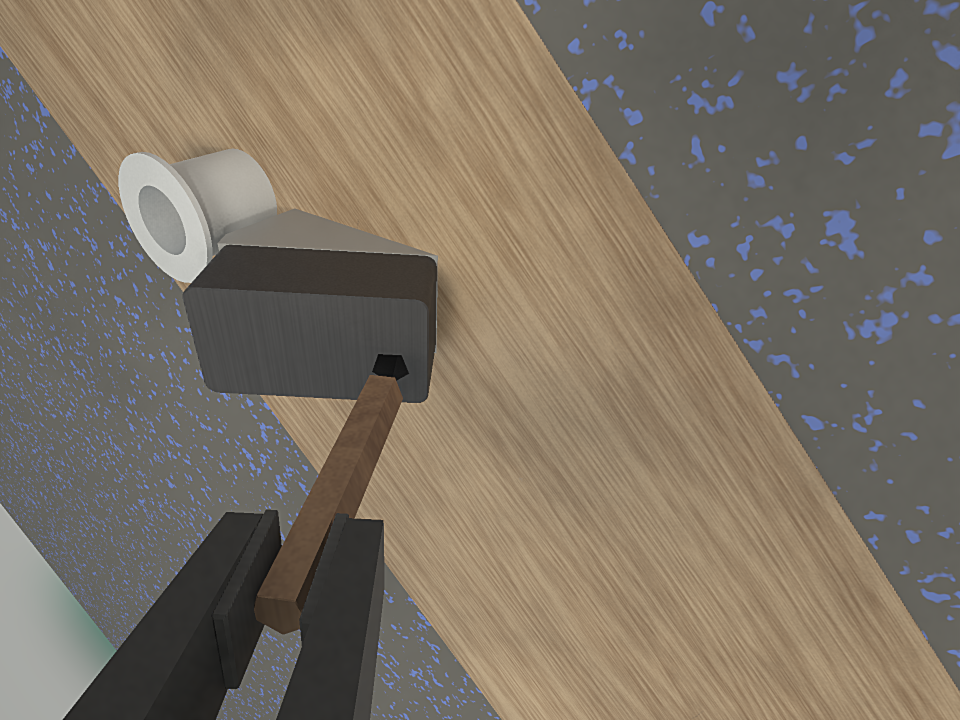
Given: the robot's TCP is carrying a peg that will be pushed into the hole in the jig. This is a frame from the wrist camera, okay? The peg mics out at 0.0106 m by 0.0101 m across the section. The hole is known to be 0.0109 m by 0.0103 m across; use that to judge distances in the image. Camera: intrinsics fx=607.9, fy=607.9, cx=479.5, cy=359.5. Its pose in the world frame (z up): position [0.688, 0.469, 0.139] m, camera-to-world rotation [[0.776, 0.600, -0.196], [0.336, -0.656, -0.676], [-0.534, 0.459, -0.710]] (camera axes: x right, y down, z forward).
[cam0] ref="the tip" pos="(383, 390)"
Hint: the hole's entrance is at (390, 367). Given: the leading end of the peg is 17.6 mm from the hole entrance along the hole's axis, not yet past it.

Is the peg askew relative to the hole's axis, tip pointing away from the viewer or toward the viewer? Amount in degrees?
1° away
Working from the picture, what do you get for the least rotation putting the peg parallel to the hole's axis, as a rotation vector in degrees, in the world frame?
[0, 7, -1]
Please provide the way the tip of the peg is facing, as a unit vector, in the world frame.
[-0.38, -0.18, -0.91]
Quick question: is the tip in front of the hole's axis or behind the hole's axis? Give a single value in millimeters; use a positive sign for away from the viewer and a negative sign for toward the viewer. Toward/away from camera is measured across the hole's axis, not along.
-5.5
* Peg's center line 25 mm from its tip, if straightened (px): (366, 457)
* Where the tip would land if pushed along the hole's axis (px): (392, 352)
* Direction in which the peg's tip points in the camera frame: [0.13, -0.53, 0.84]
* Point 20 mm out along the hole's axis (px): (379, 412)
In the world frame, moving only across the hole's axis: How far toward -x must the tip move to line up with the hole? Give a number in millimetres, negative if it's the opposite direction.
-1.2
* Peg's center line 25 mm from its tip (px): (354, 453)
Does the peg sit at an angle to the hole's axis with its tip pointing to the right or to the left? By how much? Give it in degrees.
7° right
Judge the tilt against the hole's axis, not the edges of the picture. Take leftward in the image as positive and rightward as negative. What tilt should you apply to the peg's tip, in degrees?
7°
